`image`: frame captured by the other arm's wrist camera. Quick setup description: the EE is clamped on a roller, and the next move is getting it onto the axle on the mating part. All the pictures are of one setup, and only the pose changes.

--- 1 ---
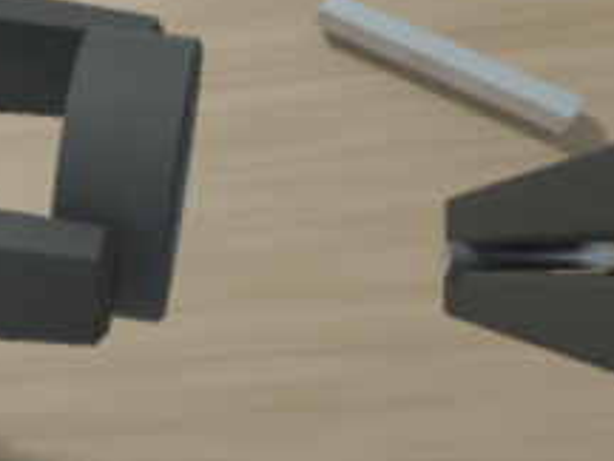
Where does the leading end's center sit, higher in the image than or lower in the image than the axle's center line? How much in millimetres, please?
Higher, 9.6 mm
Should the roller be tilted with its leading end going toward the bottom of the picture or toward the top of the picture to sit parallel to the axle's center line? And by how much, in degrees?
Up, 9°
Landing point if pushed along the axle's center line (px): (437, 178)
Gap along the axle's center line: 30.6 mm

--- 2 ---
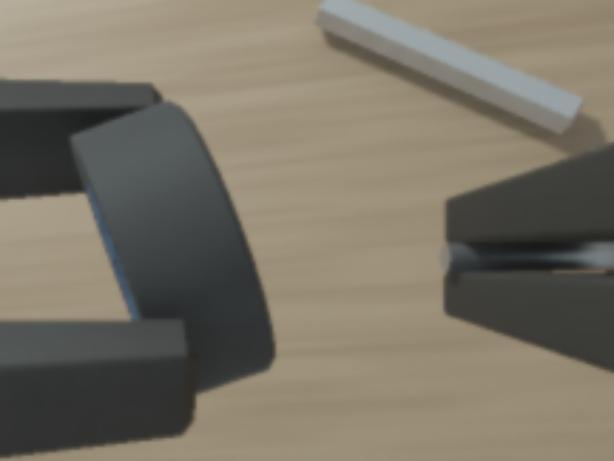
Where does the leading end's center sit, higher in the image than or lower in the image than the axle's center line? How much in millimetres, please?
Higher, 3.4 mm
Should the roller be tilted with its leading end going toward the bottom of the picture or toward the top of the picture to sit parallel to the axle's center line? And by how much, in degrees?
Down, 19°
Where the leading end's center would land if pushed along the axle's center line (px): (435, 230)
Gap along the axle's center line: 26.0 mm

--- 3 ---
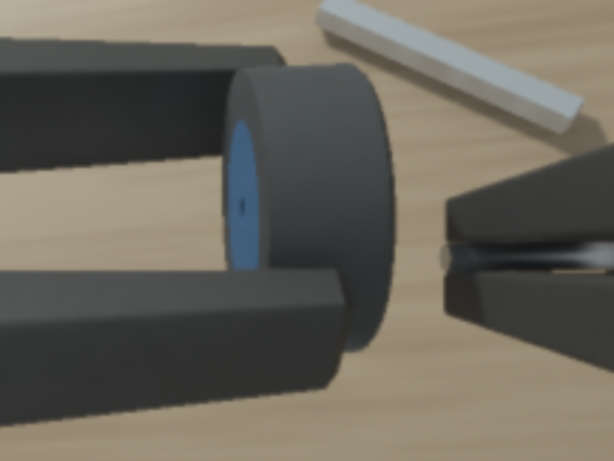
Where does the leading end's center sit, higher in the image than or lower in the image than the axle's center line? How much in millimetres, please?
Higher, 6.2 mm
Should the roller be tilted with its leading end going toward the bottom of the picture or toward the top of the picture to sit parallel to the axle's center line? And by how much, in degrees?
Down, 1°
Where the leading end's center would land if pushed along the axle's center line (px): (434, 206)
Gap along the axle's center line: 9.6 mm
